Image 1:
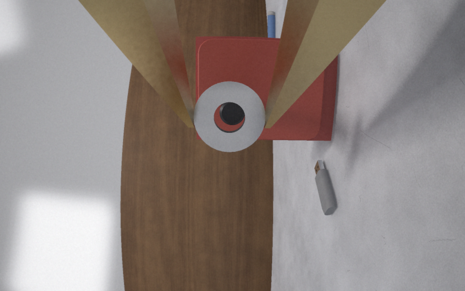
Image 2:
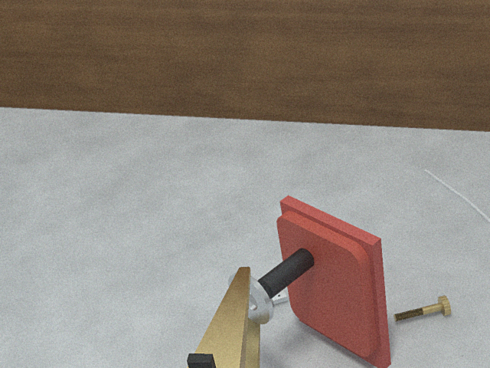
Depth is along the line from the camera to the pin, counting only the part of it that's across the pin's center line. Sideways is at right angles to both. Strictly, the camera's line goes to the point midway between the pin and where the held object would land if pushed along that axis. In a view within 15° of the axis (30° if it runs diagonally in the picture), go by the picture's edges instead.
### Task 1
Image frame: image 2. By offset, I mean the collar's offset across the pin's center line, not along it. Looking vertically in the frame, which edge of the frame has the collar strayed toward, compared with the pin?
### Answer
The top edge

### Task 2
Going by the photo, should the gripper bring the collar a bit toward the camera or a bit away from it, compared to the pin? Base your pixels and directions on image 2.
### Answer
A bit away from the camera, 1.1 mm.
